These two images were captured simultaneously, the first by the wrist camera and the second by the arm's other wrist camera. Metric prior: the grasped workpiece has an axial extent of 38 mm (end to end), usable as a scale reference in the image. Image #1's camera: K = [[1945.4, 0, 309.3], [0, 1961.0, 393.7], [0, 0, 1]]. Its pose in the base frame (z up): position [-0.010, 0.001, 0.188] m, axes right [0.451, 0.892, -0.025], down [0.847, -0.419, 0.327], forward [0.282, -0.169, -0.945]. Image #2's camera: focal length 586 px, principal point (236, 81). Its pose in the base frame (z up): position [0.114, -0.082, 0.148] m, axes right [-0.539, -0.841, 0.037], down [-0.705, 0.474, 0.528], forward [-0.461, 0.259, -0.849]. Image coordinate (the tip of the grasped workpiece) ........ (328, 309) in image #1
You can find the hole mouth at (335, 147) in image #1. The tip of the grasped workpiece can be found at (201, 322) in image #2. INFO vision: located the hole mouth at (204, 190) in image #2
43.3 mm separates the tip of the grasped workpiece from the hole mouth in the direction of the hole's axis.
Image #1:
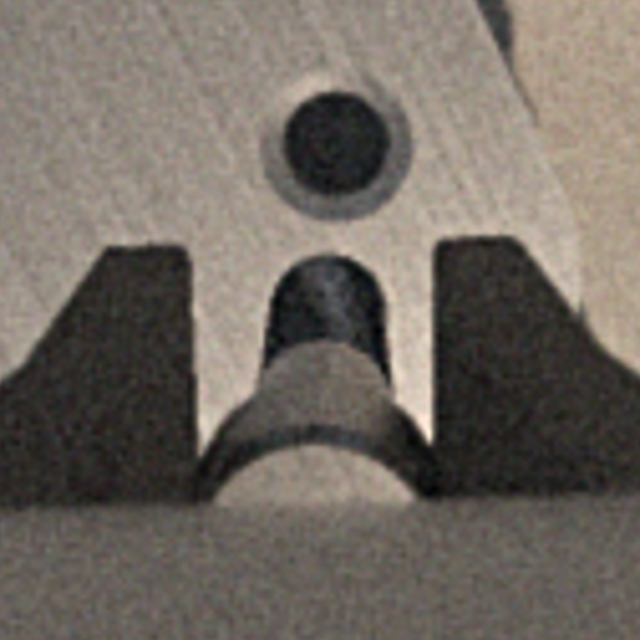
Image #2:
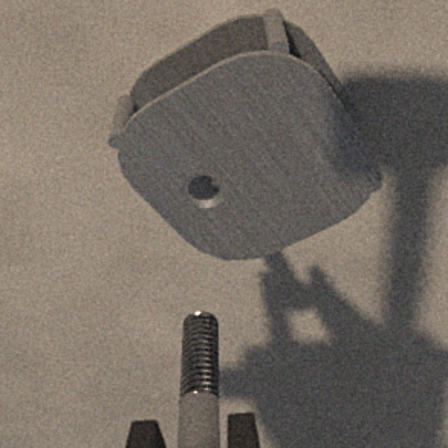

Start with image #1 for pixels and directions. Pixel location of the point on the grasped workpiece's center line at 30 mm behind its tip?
(319, 489)
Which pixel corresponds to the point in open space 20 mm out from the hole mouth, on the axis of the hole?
(332, 202)
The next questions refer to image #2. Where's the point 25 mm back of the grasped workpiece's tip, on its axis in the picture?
(198, 441)
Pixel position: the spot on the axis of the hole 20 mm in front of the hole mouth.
(203, 245)
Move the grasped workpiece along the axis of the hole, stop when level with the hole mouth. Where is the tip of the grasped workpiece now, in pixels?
(203, 187)
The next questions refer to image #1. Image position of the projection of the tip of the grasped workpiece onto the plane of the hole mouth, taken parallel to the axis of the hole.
(336, 164)
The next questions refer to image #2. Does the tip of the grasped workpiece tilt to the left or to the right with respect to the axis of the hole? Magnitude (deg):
0°
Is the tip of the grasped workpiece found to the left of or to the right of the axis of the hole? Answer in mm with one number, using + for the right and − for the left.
-0.3
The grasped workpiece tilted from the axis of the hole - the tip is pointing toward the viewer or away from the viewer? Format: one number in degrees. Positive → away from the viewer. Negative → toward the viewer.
1
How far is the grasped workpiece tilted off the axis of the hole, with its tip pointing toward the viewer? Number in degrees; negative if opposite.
-1
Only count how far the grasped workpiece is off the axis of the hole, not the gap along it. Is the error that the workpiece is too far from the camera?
No
